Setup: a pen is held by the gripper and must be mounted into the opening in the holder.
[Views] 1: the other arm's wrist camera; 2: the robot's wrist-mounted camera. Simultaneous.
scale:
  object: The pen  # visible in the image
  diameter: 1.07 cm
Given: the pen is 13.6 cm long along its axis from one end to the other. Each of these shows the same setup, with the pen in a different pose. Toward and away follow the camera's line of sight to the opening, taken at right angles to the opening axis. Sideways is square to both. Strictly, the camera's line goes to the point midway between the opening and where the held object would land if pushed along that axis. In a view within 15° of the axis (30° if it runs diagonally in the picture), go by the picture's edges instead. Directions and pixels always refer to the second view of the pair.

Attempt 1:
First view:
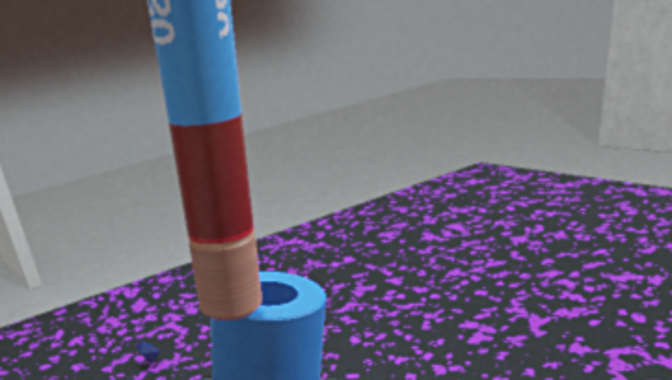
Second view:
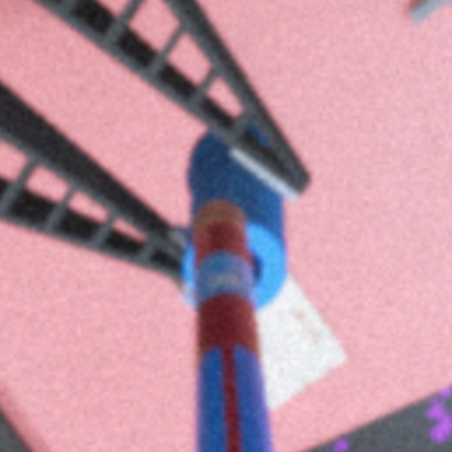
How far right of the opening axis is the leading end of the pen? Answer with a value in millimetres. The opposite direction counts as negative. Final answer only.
-3.6

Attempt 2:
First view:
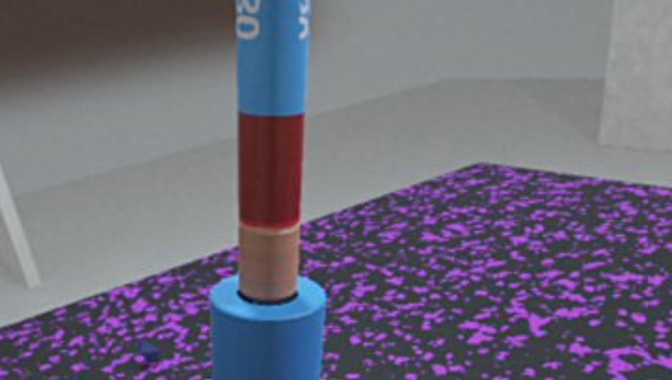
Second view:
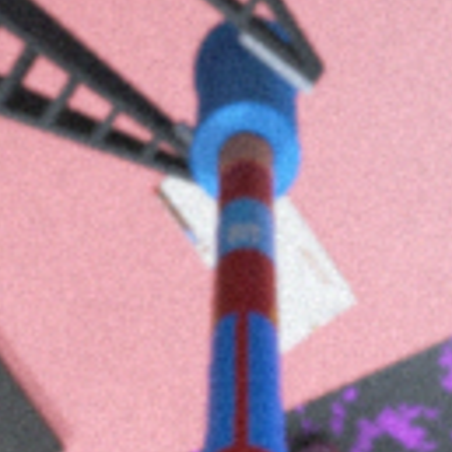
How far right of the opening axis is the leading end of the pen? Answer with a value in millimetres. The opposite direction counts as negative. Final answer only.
0.0

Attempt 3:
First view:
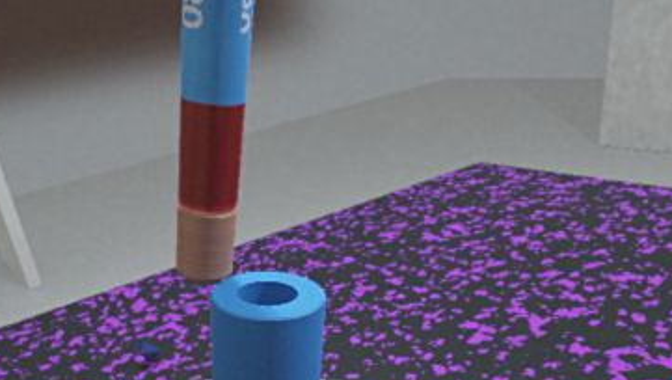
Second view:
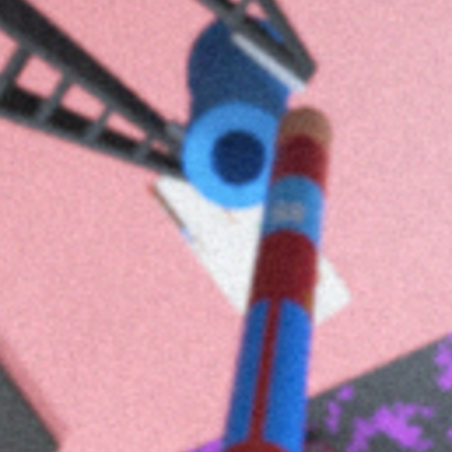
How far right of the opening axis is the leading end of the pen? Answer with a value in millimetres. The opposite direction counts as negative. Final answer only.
12.9

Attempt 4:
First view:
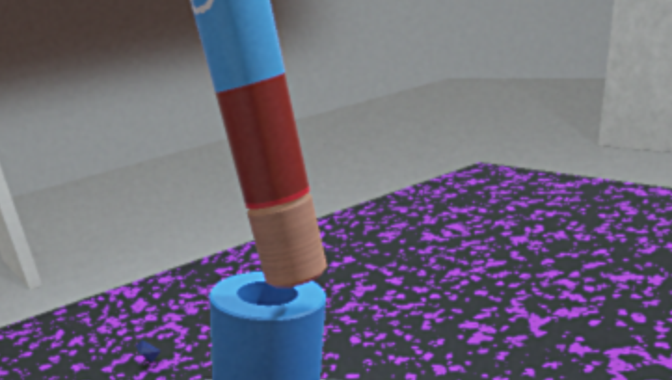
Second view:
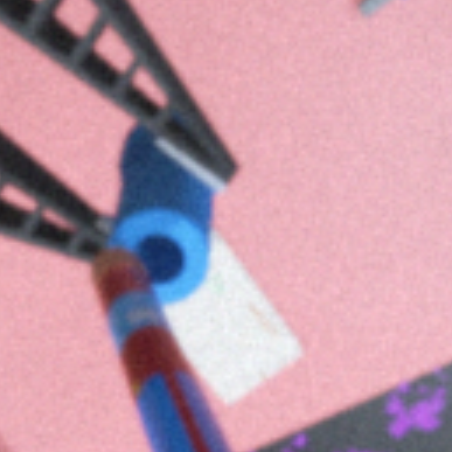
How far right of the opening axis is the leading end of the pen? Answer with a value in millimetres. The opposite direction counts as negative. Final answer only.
-8.1

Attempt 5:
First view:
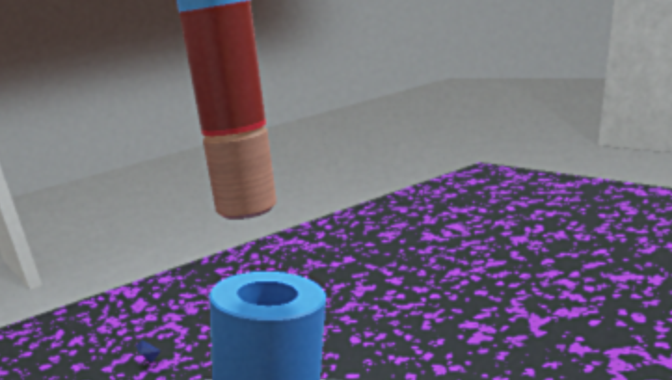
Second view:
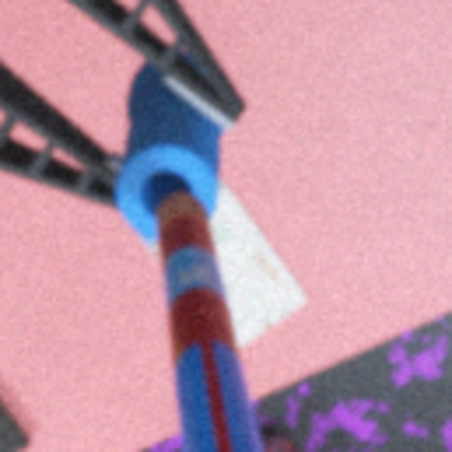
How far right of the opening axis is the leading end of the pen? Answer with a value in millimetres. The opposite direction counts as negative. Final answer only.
3.4

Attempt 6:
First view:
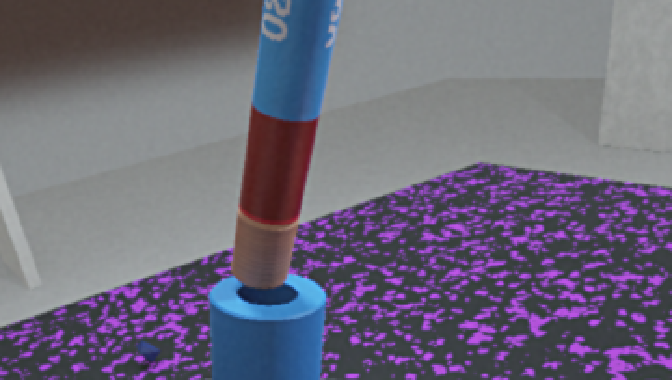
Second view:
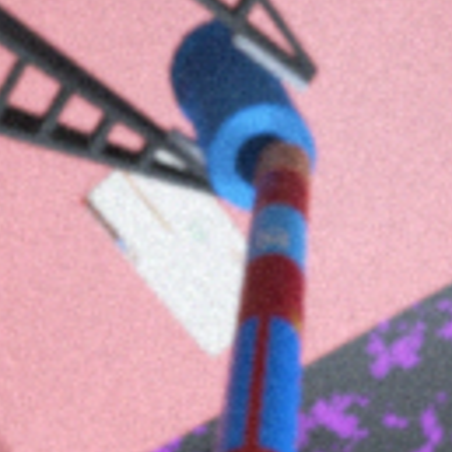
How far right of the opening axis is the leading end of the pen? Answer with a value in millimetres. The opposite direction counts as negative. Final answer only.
3.2
